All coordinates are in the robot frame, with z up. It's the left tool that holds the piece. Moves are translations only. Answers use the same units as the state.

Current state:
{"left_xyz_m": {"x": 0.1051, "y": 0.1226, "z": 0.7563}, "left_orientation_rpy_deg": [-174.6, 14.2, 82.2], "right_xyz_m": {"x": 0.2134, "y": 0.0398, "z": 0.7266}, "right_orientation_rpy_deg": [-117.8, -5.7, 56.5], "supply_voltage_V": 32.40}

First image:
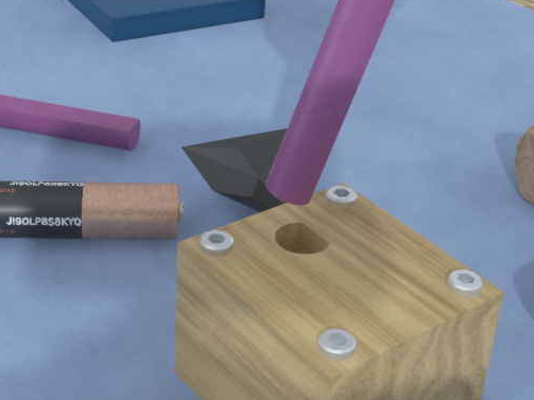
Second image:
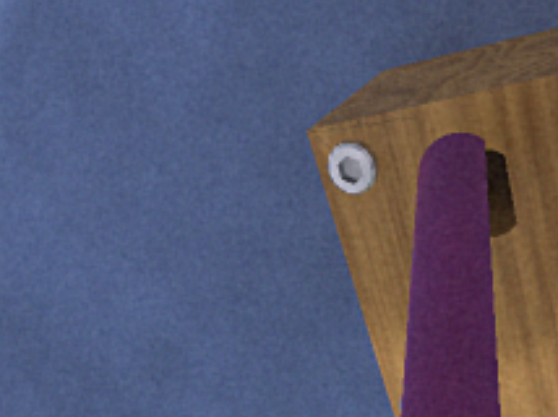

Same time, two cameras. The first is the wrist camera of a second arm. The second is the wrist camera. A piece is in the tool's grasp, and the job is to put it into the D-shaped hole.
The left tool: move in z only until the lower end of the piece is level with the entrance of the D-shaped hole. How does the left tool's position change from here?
{"x": 0.0000, "y": 0.0000, "z": -0.0086}

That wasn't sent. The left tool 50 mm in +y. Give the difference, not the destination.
{"x": 0.0000, "y": 0.0500, "z": 0.0000}
